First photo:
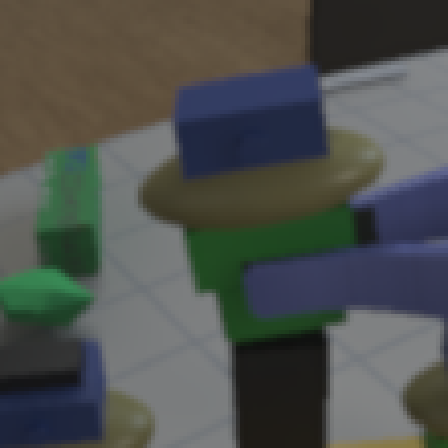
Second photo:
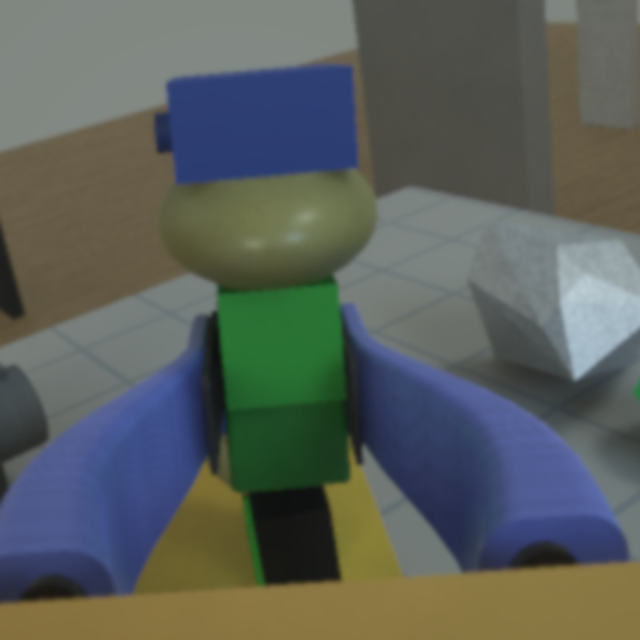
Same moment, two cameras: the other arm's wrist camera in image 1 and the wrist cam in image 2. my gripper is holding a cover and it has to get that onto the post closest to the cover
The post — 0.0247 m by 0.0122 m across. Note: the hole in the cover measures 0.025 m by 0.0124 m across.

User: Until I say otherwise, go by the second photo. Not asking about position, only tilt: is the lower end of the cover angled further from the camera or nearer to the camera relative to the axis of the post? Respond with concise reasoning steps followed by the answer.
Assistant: If it were straight, the cover would be seen about 58° from end-on
It's seen about 66° from end-on
Its top leans 66 - 58 = 8° further from the camera, so its lower end points nearer to the camera
So: Nearer
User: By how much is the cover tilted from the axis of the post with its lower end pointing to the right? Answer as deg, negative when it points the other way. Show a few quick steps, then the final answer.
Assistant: Lower end at (284, 446)
50 mm back along its center line: (259, 134)
If it were straight, that would be at (232, 146)
The difference has a component of 29.3 px to the right
At about 6.89 px/mm, that's 29.3 / 6.89 = 4.3 mm
Its top leans asin(4.3 / 50) = 5° that way, so its lower end points to the left
So: -5
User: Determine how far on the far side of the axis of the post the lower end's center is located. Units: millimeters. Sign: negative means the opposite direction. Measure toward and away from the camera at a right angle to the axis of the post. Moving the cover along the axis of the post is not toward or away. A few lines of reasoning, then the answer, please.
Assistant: The second photo: lower end at (284, 446), post at (281, 470)
The first photo: lower end at (285, 314), post at (278, 335)
Let g be the gap along the axis, d the offset away from the second photo's camera, and s the offset to the right in the second photo
s ≈ 1.2 mm
In the second photo it looks 3.6 mm out along the axis: 0.83 g + 0.55 d = 3.6
In the first photo it looks 1.7 mm across the axis (right is positive): -1.0 d - 0.06 s = 1.7
Solving: g = 5.5 mm, d = -1.8 mm
So: -1.8
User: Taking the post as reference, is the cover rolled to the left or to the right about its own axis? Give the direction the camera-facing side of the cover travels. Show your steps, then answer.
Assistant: Across its lower end, its midline runs from (229, 451) to (338, 441)
Matched to the post, that would run from (229, 452) to (338, 440)
So it's rolled about 2° to the left
So: Left
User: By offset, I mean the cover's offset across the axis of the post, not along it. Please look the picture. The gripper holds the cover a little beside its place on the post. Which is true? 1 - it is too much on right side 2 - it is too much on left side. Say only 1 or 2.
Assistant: 1
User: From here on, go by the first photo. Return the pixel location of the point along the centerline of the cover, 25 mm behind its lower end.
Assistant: (269, 226)
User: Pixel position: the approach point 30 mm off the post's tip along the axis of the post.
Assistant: (278, 234)
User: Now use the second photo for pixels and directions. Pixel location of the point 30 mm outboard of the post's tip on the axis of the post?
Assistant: (252, 305)
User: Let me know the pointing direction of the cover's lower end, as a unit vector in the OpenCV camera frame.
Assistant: [0.09, 0.97, 0.22]
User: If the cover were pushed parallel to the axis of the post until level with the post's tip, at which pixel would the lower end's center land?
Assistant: (289, 475)
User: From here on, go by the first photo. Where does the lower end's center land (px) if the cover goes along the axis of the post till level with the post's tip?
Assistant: (285, 331)
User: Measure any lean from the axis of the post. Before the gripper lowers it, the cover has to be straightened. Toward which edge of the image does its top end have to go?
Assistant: Right
